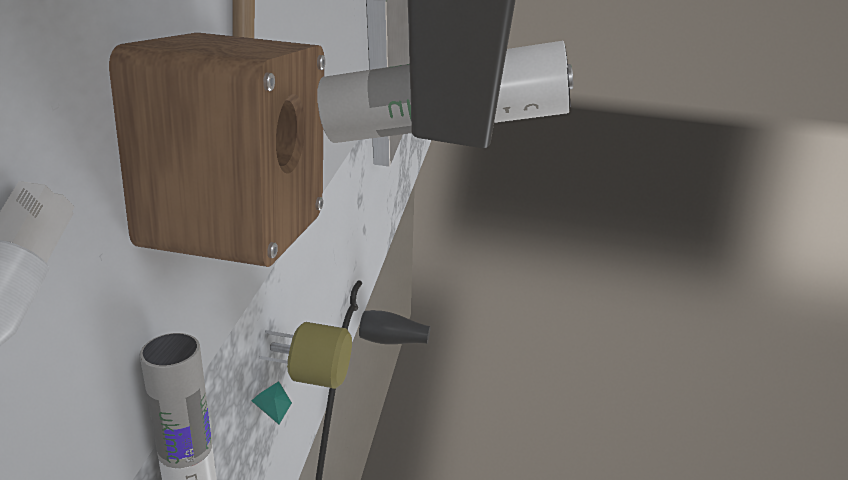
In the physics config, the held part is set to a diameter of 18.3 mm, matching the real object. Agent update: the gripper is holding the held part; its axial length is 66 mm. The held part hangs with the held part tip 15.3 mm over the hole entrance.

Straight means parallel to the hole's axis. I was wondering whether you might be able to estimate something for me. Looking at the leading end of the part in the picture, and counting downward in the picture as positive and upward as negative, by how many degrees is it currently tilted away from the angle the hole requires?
+14°
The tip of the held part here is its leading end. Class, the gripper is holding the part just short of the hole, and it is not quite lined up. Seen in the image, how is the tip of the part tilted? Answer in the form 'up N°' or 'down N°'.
down 14°
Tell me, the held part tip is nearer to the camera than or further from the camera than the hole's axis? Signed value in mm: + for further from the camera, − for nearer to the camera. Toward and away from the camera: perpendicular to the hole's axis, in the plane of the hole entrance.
-13.5
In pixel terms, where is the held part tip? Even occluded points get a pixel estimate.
(328, 110)
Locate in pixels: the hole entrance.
(291, 134)
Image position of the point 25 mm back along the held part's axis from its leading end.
(416, 98)
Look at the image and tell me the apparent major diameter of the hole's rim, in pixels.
66
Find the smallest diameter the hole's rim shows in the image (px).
24
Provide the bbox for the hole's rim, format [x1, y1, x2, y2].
[278, 100, 302, 166]
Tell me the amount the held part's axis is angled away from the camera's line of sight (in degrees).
72
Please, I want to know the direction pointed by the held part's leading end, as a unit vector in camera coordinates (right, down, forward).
[-0.98, 0.09, 0.19]
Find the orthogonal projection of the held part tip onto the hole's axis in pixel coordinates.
(339, 140)
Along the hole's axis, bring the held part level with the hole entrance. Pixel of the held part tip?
(276, 104)
